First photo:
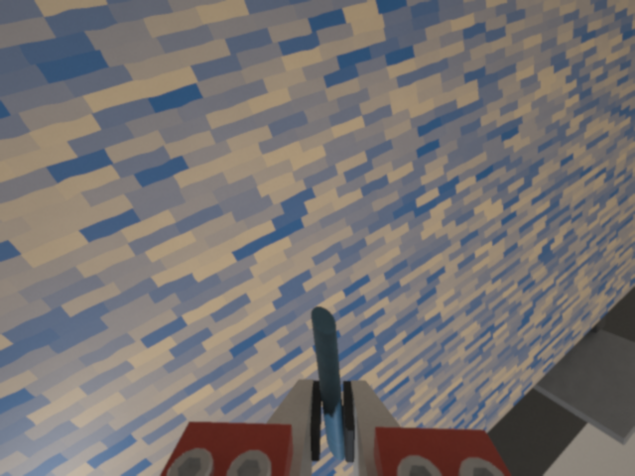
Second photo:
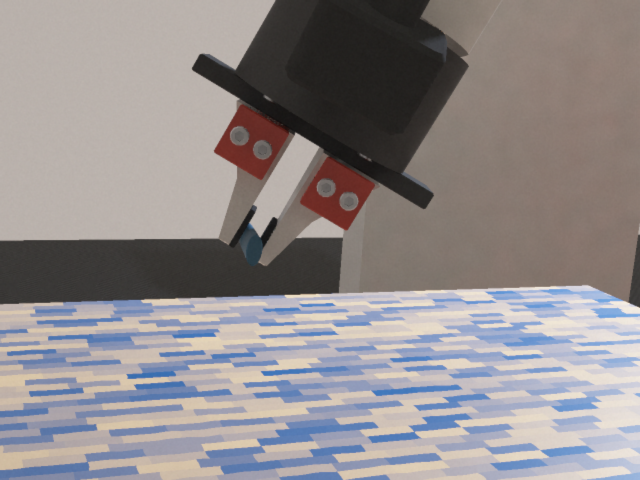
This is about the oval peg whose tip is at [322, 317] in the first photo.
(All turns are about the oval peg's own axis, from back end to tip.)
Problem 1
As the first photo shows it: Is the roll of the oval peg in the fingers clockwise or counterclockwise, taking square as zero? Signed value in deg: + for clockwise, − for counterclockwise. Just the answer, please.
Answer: -22
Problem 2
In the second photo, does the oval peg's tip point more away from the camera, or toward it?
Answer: toward
